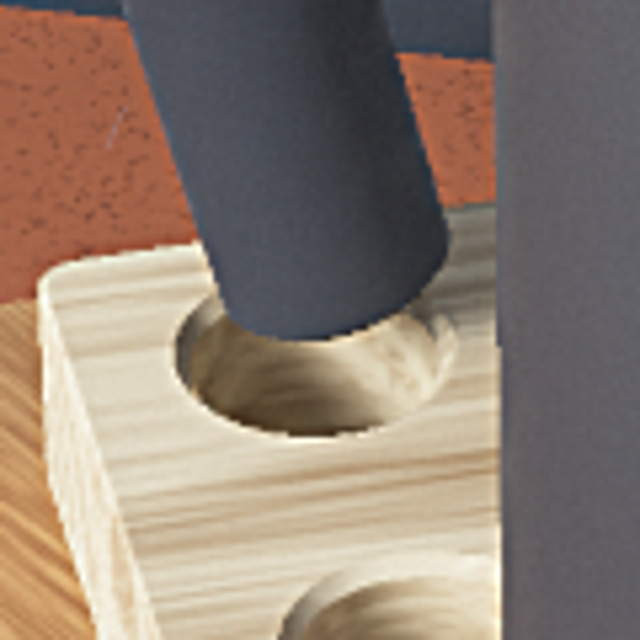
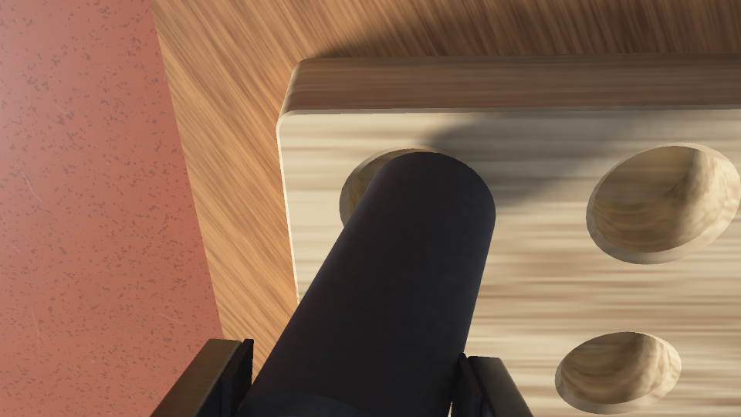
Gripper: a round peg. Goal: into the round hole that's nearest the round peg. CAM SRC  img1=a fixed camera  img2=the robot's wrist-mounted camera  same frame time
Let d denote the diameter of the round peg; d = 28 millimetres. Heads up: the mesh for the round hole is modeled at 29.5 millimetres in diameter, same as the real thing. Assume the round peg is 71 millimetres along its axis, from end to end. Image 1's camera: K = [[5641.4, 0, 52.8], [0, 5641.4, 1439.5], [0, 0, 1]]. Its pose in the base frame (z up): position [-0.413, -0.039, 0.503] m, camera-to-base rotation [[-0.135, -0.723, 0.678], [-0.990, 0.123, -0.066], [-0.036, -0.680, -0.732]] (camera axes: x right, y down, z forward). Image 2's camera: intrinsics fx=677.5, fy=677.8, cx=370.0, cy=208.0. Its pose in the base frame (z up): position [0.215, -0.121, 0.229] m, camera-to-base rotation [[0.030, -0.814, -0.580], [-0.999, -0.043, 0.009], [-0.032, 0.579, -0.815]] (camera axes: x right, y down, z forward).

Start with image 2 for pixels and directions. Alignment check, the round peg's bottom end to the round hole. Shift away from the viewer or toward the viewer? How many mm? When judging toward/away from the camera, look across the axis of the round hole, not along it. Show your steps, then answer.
Image 2: tip at (431, 205), round hole at (412, 208)
Image 1: tip at (338, 278), round hole at (314, 350)
Let g be the gap along the axis, d the offset away from image 2's camera, and s the offset to the right in image 2
s ≈ 4.3 mm
In image 2 it looks -0.5 mm out along the axis: 0.58 g + 0.81 d - 0.02 s = -0.5
In image 1 it looks 8.3 mm out along the axis: 0.81 g - 0.57 d + 0.16 s = 8.3
Solving: g = 6.0 mm, d = -4.8 mm
Answer: away, 4.8 mm
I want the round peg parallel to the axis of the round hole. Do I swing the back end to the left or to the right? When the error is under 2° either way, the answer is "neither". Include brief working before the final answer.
Tip at (431, 205)
50 mm back along its center line: (366, 367)
If it were straight, that would be at (445, 390)
The difference has a component of 77.6 px to the left
At about 6.41 px/mm, that's 77.6 / 6.41 = 12.1 mm
Its back end leans asin(12.1 / 50) = 14° that way, so its tip points to the right
Answer: right
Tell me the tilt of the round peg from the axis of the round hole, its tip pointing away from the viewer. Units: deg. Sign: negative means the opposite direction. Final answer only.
5
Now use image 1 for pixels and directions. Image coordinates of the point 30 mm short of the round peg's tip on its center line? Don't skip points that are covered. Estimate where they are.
(271, 65)
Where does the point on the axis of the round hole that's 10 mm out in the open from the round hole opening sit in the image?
(314, 279)
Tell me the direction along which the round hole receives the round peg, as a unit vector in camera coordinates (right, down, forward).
[0.04, 0.68, 0.73]
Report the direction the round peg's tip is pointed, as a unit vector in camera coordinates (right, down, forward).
[0.29, 0.66, 0.69]
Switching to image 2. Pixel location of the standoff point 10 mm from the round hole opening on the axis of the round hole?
(413, 235)
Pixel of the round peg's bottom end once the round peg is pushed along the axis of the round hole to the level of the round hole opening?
(430, 190)
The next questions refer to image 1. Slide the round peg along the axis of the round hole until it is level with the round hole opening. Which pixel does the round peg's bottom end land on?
(338, 320)
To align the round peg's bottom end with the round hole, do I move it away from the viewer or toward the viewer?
toward
